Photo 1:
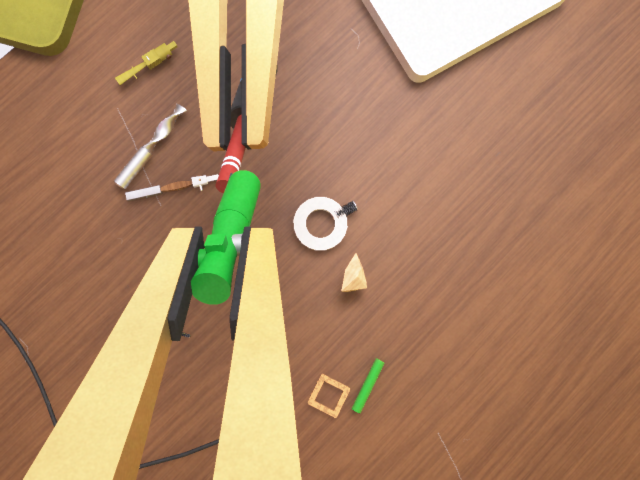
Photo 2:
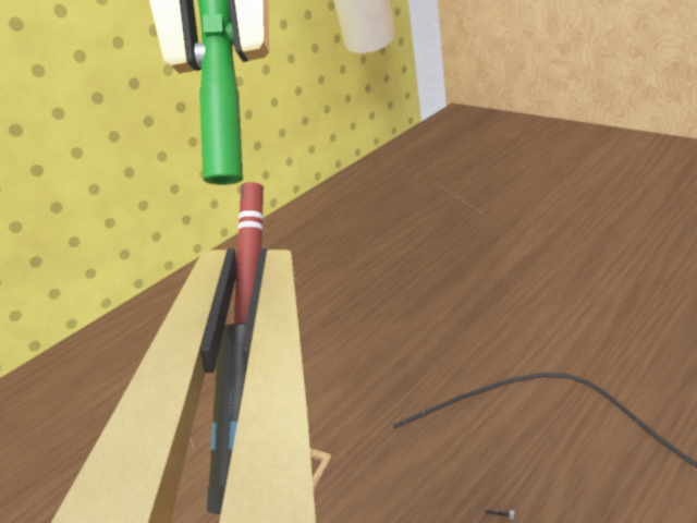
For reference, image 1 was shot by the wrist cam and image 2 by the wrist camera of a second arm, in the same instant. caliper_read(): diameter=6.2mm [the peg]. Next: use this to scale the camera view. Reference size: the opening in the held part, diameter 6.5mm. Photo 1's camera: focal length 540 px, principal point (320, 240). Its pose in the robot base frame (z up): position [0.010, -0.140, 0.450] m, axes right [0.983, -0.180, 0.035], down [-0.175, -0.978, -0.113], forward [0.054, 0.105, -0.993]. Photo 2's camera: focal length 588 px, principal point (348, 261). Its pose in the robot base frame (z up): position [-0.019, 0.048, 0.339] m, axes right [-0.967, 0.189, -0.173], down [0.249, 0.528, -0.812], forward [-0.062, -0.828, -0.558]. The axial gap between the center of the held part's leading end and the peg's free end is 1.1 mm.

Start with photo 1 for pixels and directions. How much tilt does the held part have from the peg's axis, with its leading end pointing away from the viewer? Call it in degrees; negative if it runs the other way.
12

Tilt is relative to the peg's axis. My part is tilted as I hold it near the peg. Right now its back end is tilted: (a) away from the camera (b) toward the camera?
b

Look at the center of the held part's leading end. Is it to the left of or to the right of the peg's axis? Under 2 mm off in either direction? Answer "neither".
right

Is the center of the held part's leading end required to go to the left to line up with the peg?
yes

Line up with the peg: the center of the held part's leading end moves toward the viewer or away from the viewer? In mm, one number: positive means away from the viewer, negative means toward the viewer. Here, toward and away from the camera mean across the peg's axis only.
4.8

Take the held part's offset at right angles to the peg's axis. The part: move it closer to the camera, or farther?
Farther
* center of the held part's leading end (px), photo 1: (244, 184)
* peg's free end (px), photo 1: (224, 186)
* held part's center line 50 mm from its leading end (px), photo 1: (213, 279)
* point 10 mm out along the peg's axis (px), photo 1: (218, 207)
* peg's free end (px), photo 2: (252, 187)
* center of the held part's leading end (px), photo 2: (223, 180)
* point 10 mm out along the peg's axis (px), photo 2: (253, 153)
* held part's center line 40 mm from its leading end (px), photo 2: (216, 37)
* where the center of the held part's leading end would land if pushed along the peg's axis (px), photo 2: (222, 184)
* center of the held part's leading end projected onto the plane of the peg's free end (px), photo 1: (245, 182)

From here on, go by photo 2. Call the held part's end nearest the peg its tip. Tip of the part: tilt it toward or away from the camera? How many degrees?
Toward, 11°
